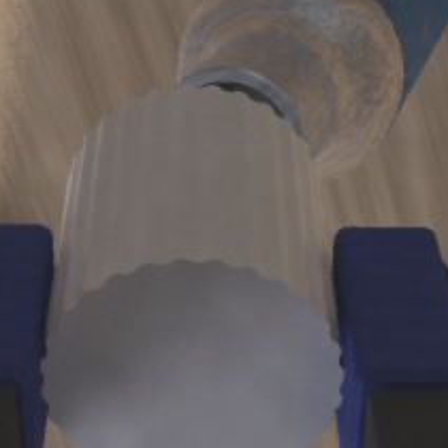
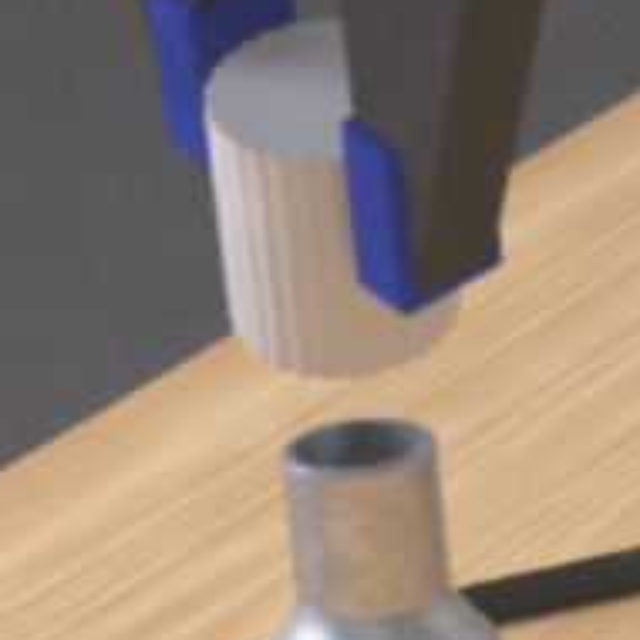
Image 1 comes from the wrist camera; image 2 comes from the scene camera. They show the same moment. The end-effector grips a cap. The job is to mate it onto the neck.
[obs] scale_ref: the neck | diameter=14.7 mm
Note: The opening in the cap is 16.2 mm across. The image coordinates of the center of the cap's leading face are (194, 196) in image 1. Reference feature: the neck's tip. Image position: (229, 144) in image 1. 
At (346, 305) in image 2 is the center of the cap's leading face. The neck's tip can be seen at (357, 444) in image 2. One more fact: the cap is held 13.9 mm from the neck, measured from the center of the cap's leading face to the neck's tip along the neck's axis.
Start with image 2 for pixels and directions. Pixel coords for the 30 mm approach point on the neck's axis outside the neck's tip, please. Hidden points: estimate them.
(324, 136)

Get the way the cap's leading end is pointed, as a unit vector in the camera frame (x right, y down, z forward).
[0.09, 0.75, 0.65]

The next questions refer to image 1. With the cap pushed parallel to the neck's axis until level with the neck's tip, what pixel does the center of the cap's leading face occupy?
(236, 146)

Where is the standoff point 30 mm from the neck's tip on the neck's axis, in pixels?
(121, 266)

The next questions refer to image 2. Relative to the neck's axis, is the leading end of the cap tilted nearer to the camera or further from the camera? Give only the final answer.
further

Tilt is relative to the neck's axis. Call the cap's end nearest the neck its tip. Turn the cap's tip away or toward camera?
toward

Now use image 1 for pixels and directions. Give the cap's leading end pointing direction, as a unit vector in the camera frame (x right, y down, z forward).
[-0.01, -0.56, 0.83]

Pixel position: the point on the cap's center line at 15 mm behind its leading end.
(193, 301)

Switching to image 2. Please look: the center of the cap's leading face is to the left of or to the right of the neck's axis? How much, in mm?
0 mm

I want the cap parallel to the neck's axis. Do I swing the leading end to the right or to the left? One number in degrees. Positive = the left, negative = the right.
0

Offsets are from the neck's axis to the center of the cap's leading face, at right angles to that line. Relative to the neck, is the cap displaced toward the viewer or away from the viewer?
Toward the viewer

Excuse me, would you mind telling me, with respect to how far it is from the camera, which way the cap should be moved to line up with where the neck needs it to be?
Farther from the camera

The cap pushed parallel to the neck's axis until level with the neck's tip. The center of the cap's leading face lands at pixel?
(361, 447)
